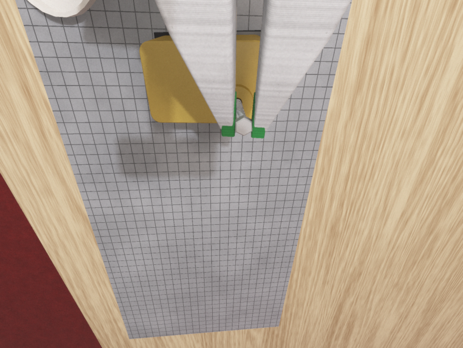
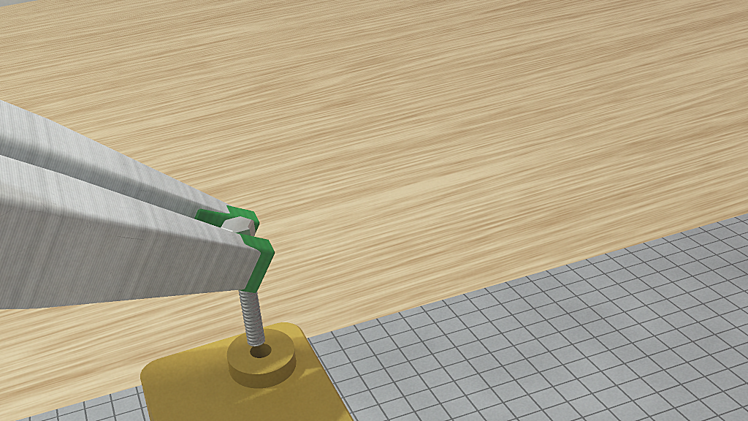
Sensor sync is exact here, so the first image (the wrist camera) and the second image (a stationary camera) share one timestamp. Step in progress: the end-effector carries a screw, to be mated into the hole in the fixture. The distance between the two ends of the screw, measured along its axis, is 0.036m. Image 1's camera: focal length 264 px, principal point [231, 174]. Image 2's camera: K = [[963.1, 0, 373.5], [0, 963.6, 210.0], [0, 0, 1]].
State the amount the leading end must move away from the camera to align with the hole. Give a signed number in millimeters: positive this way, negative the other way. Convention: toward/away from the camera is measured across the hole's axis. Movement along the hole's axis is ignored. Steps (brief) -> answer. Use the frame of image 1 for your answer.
Image 1: leading end at [237, 103], hole at [237, 102]
Image 2: leading end at [256, 341], hole at [260, 350]
Let g be the gap along the axis, d the offset away from image 1's camera, and s the offset to the right in image 1
s ≈ 0.0 mm
In image 1 it looks 0.2 mm out along the axis: 0.29 g + 0.96 d = 0.2
In image 2 it looks 2.5 mm out along the axis: 0.75 g + 0.06 d + 0.66 s = 2.5
Solving: g = 3.4 mm, d = -0.8 mm
=> 0.8
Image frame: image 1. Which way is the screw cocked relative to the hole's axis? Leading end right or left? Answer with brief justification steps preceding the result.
Leading end at [237, 103]
30 mm back along its center line: [242, 122]
If it were straight, that would be at [234, 122]
The difference has a component of 8.0 px right
At about 2.1 px/mm, that's 8.0 / 2.1 = 3.8 mm
Its tail end leans asin(3.8 / 30) = 7° that way, so its leading end points left
=> left
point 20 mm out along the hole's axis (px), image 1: [235, 114]
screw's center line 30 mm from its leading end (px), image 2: [240, 245]
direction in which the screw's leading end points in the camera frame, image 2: [0.08, 0.89, 0.45]
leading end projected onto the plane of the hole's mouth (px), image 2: [257, 351]
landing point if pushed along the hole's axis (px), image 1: [237, 101]
